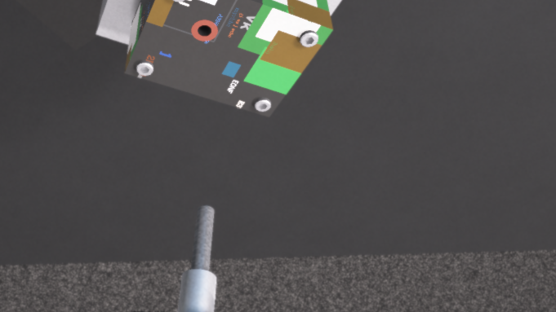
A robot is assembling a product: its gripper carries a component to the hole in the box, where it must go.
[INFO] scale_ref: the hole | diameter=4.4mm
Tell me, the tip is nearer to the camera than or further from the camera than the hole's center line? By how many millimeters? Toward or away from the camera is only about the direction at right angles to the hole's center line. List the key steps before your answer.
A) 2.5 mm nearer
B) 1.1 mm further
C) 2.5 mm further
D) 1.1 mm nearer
Tip at (206, 208), hole at (204, 30)
Gap along the axis ≈ 69.3 mm
Pushed straight in, it lands at (208, 24)
Its miss has a component of 6.5 px nearer to the camera
Scale that way ≈ 2.59 px/mm
Offset = 6.5 / 2.59 = 2.5 mm
Final answer: A
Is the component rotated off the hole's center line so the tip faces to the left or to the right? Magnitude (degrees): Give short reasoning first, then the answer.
Tip at (206, 208)
20 mm back along its center line: (198, 285)
If it were straight, that would be at (205, 285)
The difference has a component of 6.9 px to the left
At about 4.69 px/mm, that's 6.9 / 4.69 = 1.5 mm
Its rear end leans asin(1.5 / 20) = 4° that way, so its tip points to the right
Final answer: 4 deg right
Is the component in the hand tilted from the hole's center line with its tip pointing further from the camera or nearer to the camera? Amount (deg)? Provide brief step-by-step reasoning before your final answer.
Tip at (206, 208)
20 mm back along its center line: (198, 285)
If it were straight, that would be at (205, 285)
The difference has a component of 0.7 px further from the camera
At about 2.2 px/mm, that's 0.7 / 2.2 = 0.3 mm
Its rear end leans asin(0.3 / 20) = 1° that way, so its tip points nearer to the camera
Final answer: 1 deg nearer
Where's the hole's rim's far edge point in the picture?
(204, 36)
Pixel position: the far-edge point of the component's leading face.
(205, 211)
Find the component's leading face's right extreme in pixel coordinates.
(211, 208)
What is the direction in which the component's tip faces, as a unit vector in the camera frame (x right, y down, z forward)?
[0.09, -0.78, 0.62]
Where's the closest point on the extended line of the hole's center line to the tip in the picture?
(201, 214)
